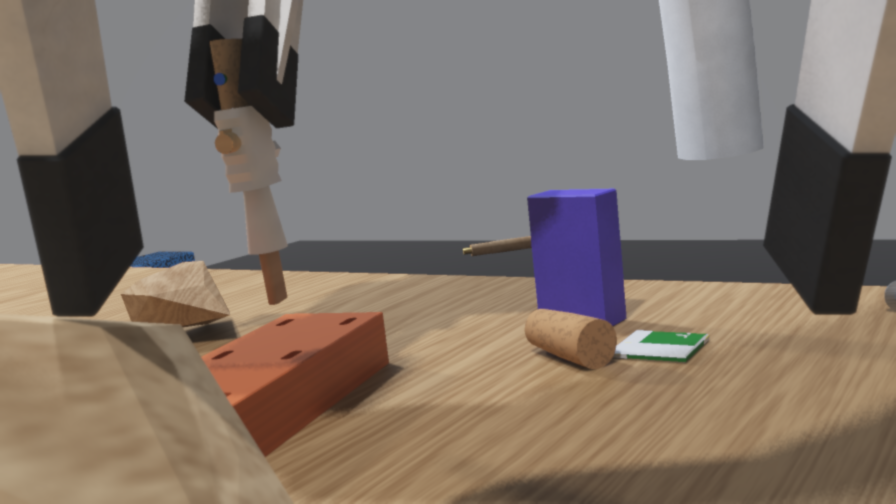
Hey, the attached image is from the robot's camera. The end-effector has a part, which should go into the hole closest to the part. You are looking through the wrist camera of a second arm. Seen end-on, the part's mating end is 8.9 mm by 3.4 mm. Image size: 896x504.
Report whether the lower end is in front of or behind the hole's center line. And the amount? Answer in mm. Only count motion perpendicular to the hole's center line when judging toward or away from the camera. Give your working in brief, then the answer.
Lower end at (278,301), hole at (291,354)
Gap along the axis ≈ 16.7 mm
Pushed straight in, it lands at (286,354)
Its miss has a component of 1.1 px away from the viewer
Scale that way ≈ 0.85 px/mm
Offset = 1.1 / 0.85 = 1.3 mm
=> 1.3 mm behind
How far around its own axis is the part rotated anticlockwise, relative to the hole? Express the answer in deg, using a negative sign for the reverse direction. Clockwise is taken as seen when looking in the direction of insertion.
6
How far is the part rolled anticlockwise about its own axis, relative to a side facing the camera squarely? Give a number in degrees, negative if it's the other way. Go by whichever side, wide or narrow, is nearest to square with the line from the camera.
-28
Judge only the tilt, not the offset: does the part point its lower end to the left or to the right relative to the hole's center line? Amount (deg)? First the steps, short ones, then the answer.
Lower end at (278,301)
50 mm back along its center line: (245,134)
If it were straight, that would be at (253,133)
The difference has a component of 8.0 px to the left
At about 3.53 px/mm, that's 8.0 / 3.53 = 2.3 mm
Its back end leans asin(2.3 / 50) = 3° that way, so its lower end points to the right
=> 3° right
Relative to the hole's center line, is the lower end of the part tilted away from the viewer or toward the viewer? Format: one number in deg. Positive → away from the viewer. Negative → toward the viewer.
1
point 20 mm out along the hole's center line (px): (282,290)
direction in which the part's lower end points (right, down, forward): [0.15, 0.97, 0.20]
